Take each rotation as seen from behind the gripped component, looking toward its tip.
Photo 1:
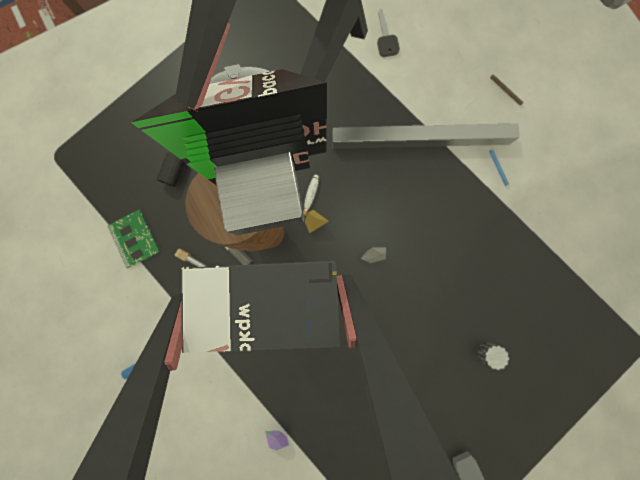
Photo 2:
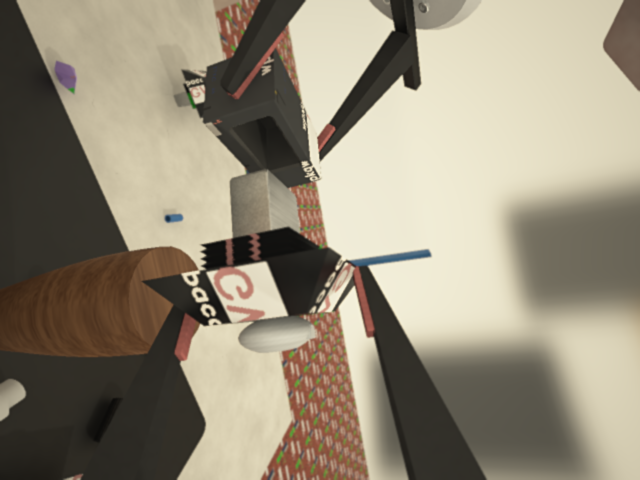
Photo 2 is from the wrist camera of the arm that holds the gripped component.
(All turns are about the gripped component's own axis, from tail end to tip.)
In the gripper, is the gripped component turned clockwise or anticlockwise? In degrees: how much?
16° anticlockwise
